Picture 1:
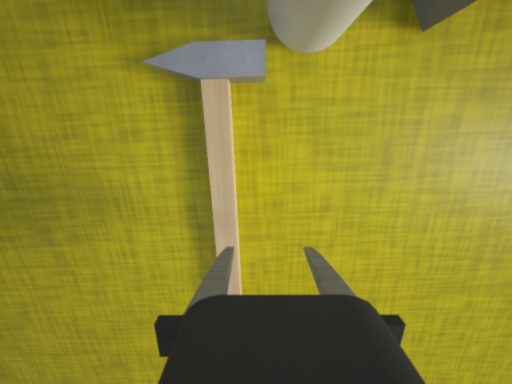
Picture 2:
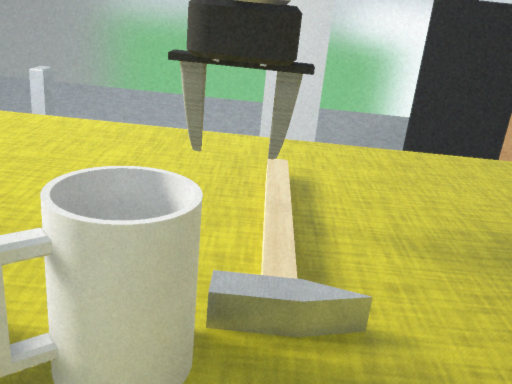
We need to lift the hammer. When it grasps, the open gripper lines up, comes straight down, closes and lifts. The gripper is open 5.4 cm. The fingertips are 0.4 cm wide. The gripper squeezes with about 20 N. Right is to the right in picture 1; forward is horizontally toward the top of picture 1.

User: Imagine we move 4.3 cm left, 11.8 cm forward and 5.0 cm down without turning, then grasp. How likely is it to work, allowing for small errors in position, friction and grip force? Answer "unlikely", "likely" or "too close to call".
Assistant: likely

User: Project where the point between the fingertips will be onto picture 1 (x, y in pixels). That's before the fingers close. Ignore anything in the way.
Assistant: (217, 94)

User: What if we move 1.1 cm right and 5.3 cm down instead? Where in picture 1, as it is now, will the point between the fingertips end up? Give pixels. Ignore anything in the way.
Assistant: (276, 220)

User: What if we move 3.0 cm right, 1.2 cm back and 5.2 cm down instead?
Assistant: (294, 231)

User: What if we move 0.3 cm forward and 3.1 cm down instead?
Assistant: (267, 227)

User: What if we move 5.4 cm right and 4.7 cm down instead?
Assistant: (320, 222)
